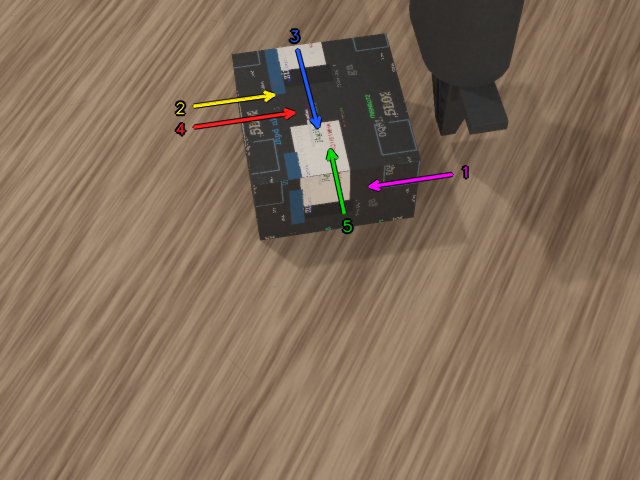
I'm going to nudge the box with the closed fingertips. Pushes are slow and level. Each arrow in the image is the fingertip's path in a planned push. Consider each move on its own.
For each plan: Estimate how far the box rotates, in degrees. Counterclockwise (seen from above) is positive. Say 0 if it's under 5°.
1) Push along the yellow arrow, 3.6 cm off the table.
-8
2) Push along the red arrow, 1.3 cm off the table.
-14
